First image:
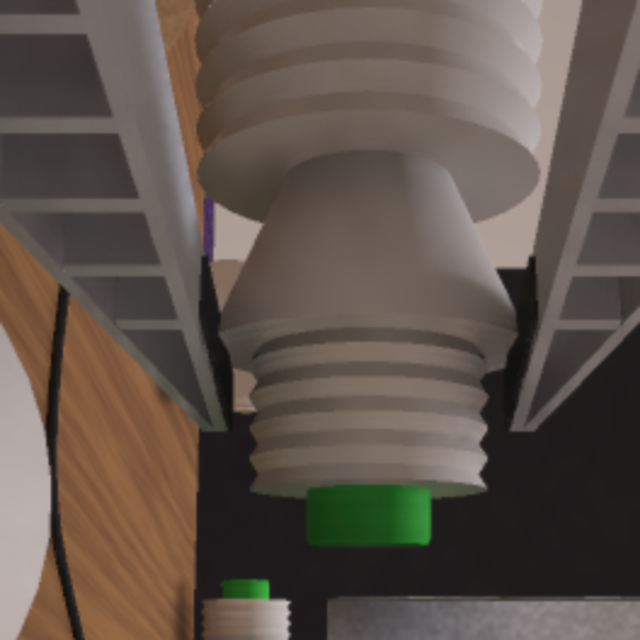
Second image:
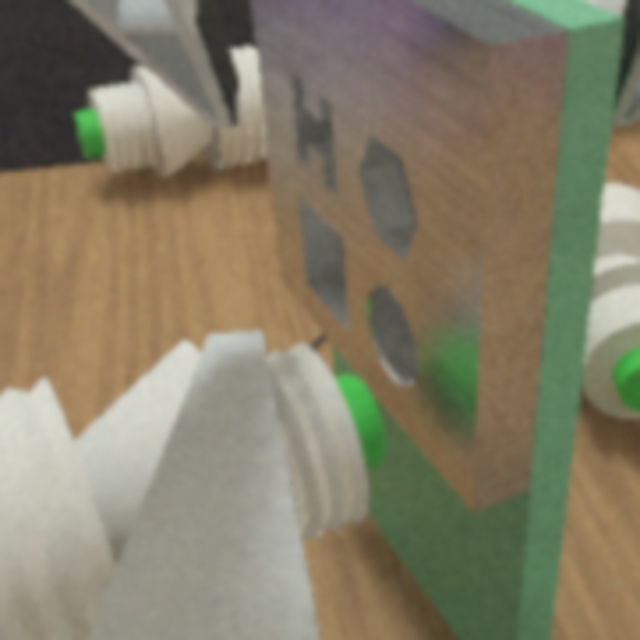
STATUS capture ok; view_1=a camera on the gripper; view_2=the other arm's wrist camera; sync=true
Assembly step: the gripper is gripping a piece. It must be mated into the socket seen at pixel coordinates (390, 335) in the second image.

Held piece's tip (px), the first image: [368, 544]
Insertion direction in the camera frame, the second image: [0.88, -0.29, 0.38]
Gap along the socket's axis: 0.8 cm
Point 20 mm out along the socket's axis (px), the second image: [286, 368]
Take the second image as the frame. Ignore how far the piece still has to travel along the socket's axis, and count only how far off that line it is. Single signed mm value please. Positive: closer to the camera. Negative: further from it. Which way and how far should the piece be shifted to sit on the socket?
6
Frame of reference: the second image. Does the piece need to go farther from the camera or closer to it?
Closer to the camera, by 6 mm.
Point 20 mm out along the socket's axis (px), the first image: [462, 459]
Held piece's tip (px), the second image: [364, 420]
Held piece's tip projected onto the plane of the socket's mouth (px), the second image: [402, 407]
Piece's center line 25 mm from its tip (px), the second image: [233, 465]
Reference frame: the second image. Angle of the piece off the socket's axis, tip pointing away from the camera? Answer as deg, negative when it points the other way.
0.0
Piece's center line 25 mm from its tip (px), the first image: [368, 364]
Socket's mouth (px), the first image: [461, 598]
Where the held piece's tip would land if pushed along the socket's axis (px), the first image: [368, 598]
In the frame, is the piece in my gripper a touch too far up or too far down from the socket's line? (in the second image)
down
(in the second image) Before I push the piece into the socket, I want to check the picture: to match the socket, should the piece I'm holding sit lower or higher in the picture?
higher
